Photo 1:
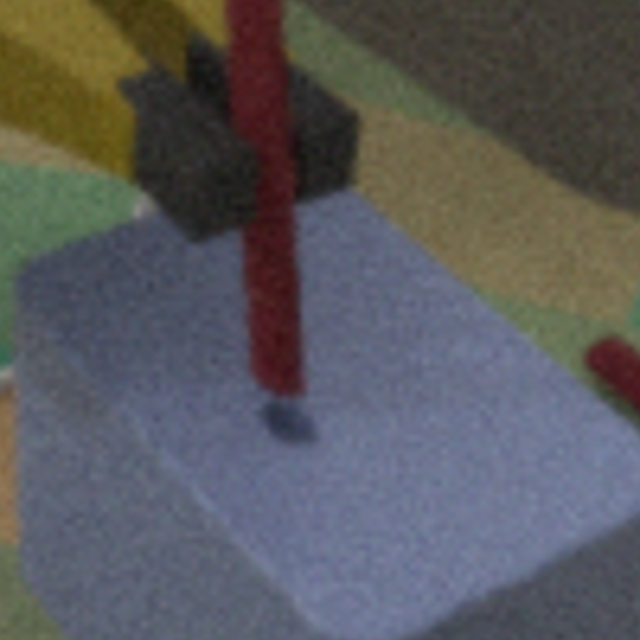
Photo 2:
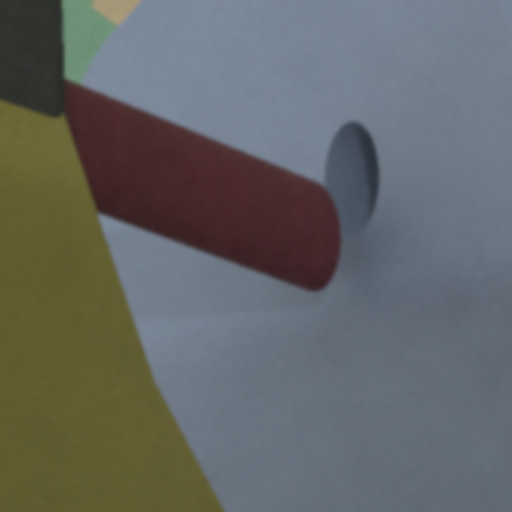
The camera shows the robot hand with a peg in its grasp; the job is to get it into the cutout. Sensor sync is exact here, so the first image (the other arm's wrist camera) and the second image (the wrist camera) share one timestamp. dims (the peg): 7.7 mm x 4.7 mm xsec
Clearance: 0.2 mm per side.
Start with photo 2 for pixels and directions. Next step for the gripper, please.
Swing the peg's tail end 2° down in the image and 5° farther from the camera, pivoting on its tip. Turn it 4° clockwise, as seen from its tail end. Move the peg 4 mm up in the image and 2 mm farther from the camera. Then guide it straight in.
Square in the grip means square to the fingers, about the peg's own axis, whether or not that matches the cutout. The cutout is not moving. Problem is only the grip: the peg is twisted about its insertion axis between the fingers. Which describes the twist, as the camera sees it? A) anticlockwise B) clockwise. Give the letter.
A
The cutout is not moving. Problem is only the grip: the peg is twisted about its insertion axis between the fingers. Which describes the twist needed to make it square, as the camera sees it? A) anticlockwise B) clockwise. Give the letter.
B
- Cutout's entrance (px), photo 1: (288, 422)
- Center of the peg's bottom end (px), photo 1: (278, 378)
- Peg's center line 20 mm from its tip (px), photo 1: (268, 234)
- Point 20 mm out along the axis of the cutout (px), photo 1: (296, 276)
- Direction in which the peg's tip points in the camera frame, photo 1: [0.05, 0.86, 0.50]
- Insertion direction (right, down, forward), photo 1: [-0.04, 0.87, 0.48]
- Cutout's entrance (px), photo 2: (351, 177)
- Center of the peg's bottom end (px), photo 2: (311, 235)
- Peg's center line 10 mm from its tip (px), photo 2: (179, 183)
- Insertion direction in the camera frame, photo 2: [0.87, 0.30, 0.38]
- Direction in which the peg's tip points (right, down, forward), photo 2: [0.83, 0.32, 0.46]
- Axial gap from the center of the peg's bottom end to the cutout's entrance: 3 mm
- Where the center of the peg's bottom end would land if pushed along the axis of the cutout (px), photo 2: (346, 246)
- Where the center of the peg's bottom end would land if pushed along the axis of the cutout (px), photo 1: (277, 396)
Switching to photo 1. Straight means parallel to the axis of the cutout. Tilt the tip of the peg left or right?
Left
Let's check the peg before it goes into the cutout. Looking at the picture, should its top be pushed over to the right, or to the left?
Right
